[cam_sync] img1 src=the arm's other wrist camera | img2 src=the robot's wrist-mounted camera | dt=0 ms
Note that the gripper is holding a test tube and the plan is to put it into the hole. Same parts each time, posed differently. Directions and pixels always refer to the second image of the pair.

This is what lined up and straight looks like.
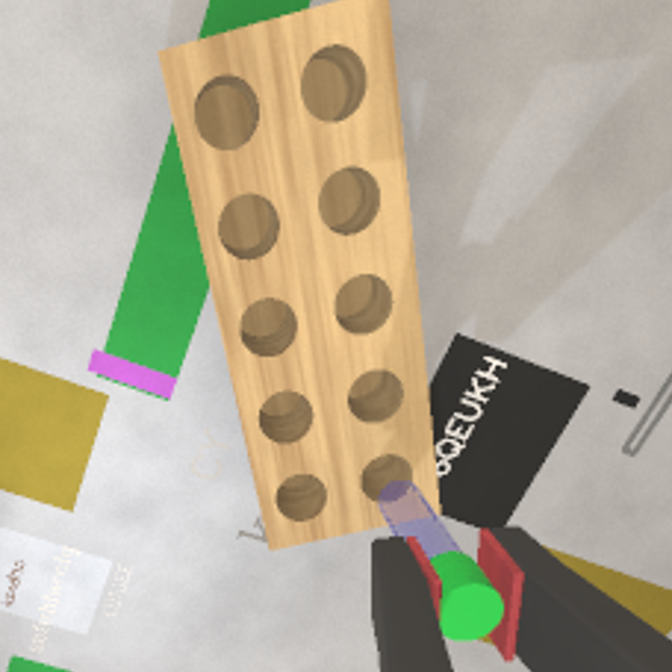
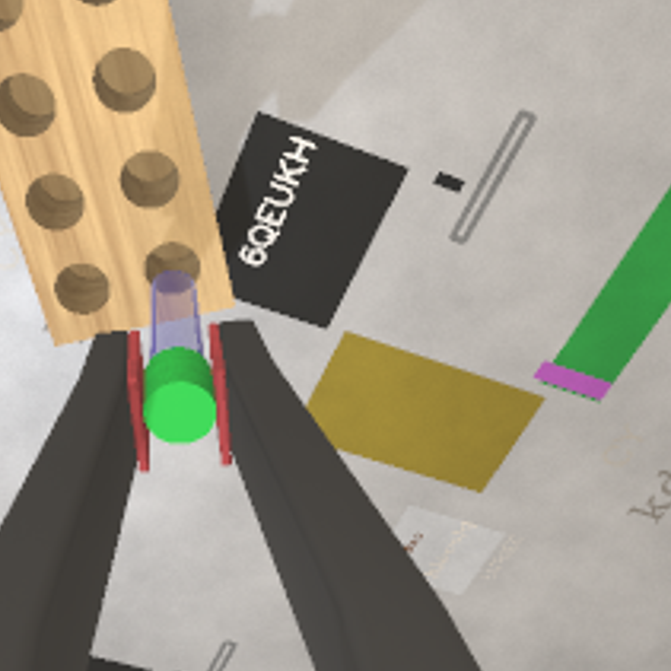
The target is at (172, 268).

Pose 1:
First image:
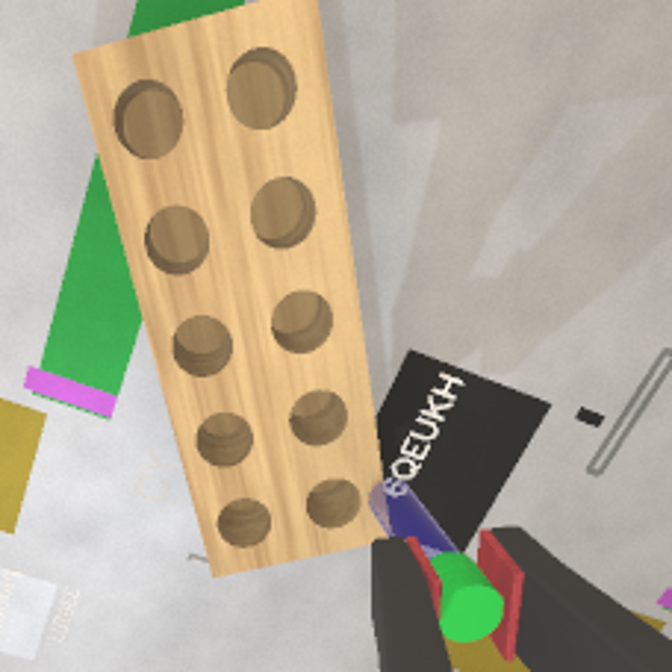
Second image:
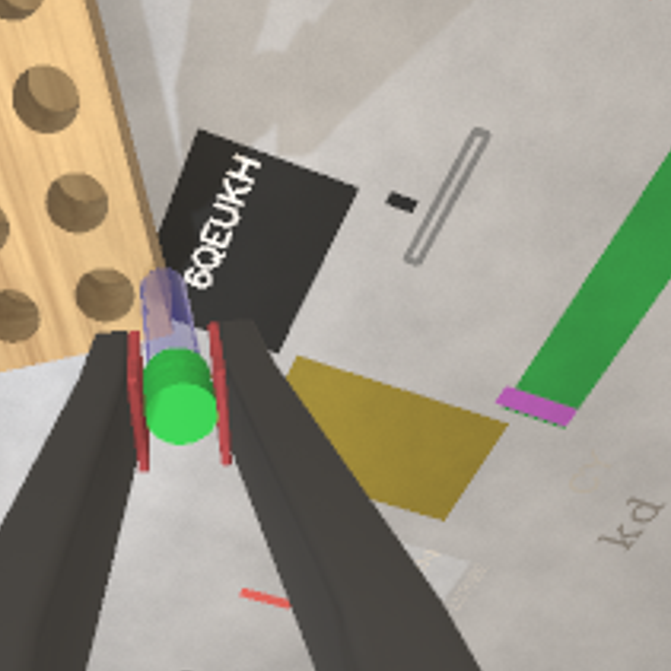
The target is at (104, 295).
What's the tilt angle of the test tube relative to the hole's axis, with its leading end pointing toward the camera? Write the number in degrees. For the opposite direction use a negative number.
0.5
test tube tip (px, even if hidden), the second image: (162, 287)
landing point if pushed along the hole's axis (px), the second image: (162, 286)

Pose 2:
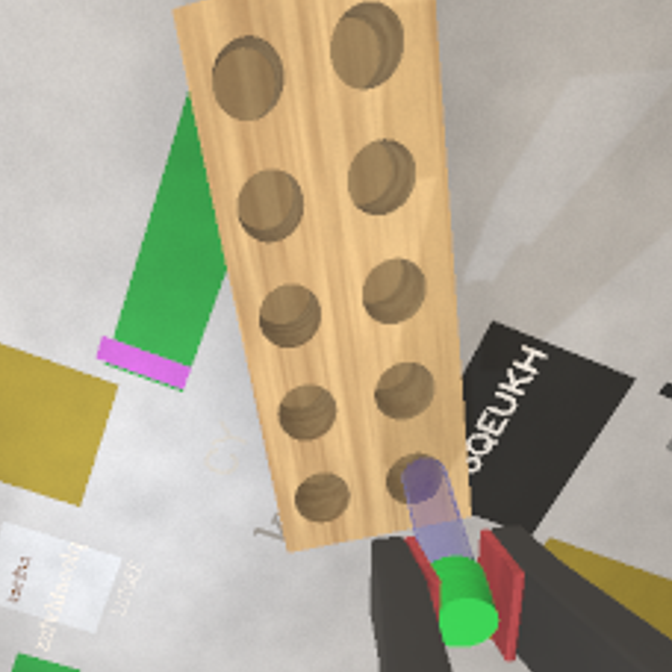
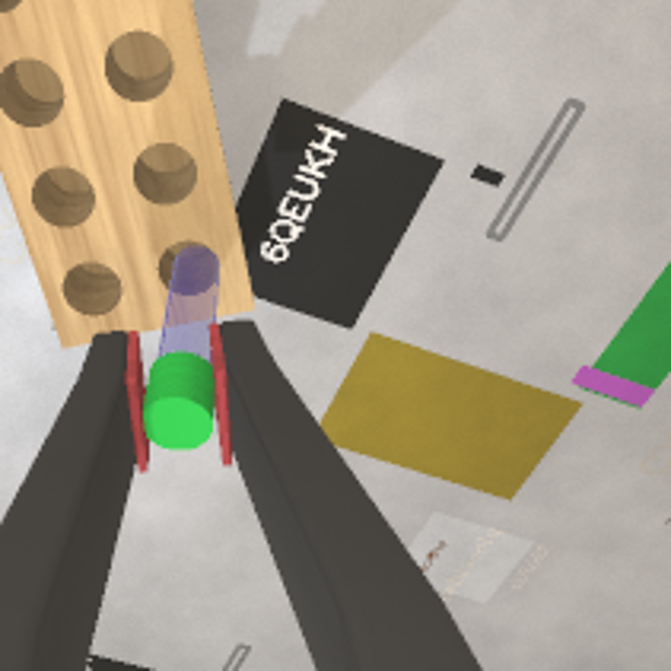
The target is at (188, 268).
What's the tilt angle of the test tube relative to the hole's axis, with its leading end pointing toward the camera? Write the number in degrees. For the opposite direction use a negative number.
7.7
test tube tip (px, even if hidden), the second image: (197, 264)
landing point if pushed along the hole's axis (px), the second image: (197, 262)
